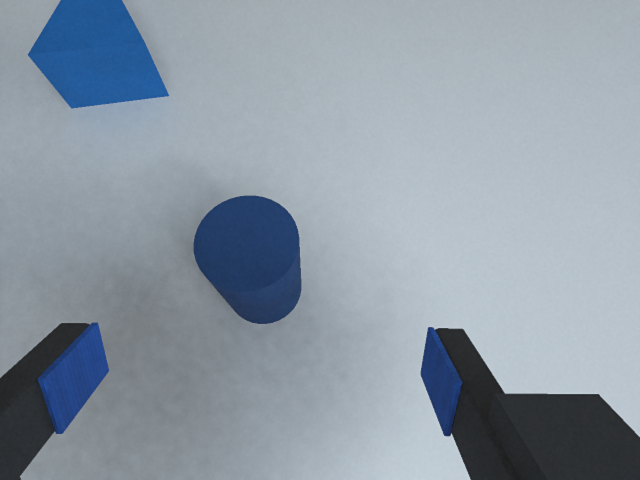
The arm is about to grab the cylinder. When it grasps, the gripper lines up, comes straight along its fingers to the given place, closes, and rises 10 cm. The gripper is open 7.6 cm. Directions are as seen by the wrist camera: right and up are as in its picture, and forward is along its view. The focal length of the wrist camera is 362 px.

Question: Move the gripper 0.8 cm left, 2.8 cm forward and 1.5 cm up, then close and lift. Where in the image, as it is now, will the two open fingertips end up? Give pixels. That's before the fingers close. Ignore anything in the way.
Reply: (131, 272) and (372, 277)

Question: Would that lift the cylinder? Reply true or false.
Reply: true

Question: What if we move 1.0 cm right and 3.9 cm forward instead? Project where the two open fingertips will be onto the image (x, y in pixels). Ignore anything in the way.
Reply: (199, 313) and (419, 316)

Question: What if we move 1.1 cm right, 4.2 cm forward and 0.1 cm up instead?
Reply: (205, 308) and (419, 311)

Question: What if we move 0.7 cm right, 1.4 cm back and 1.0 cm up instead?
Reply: (100, 318) and (478, 324)
